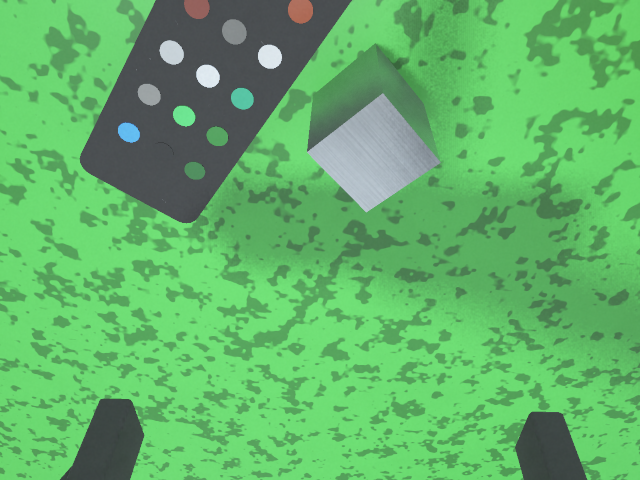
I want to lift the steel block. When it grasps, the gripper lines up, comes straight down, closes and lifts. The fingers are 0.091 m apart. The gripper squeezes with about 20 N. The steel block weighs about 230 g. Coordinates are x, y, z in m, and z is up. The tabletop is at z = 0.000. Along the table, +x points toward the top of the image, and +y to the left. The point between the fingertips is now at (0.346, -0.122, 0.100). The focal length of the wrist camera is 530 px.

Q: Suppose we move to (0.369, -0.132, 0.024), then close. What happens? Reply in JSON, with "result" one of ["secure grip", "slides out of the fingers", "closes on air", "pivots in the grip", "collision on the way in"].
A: {"result": "slides out of the fingers"}

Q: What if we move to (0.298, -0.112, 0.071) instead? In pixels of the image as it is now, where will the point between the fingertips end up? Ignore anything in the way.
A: (299, 427)

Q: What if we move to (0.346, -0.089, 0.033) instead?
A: (237, 244)

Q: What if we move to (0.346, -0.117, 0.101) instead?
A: (308, 424)
